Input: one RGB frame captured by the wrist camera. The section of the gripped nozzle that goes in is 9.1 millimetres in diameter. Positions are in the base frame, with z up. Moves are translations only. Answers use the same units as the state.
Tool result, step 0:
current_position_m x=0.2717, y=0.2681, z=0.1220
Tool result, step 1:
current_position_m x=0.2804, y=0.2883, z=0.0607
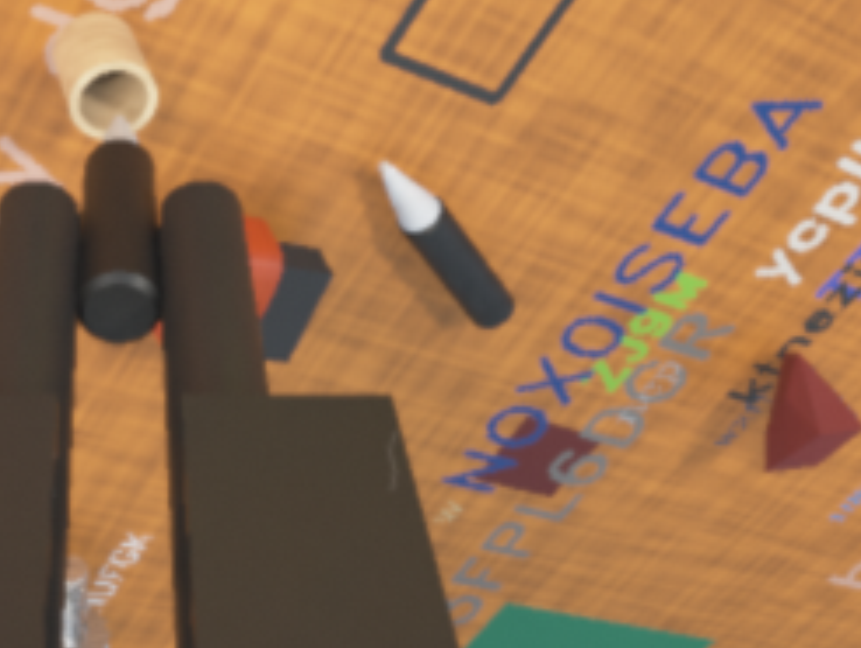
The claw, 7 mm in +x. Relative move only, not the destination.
x=0.0070, y=0.0000, z=0.0000

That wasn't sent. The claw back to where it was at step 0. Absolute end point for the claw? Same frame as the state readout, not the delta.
x=0.2717, y=0.2681, z=0.1220
